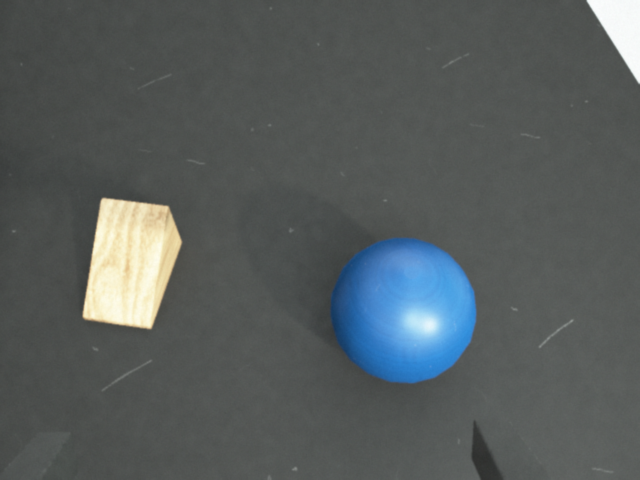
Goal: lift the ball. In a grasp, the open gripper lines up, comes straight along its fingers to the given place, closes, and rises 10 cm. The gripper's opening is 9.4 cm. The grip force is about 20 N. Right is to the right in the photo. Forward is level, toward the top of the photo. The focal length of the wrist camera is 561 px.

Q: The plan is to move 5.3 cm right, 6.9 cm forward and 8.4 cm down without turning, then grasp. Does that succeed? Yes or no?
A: No

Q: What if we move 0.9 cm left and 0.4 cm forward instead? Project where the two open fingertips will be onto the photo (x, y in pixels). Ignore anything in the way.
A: [44, 433] and [434, 421]

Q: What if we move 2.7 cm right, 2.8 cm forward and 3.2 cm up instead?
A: [178, 281] and [610, 270]

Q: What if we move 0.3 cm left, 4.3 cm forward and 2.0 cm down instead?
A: [124, 322] and [427, 314]

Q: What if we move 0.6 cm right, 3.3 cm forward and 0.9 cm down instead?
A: [136, 337] and [469, 328]

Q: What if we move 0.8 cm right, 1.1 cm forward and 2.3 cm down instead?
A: [141, 432] and [476, 422]
